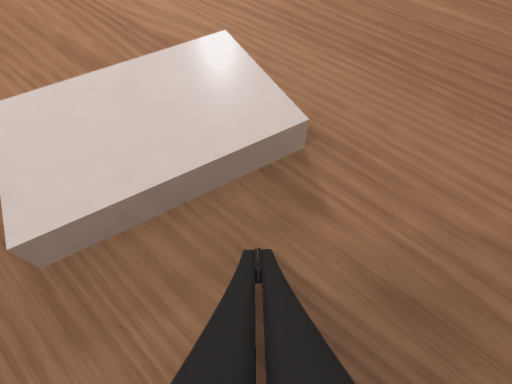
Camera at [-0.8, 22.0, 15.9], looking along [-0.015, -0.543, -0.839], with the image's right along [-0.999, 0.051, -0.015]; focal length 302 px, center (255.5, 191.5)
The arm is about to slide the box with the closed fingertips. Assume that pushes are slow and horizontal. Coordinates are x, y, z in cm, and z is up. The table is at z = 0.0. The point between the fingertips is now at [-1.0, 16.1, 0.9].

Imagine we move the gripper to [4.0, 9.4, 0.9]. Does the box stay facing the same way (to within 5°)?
Yes

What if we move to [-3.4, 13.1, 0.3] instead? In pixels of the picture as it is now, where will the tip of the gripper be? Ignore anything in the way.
[294, 206]
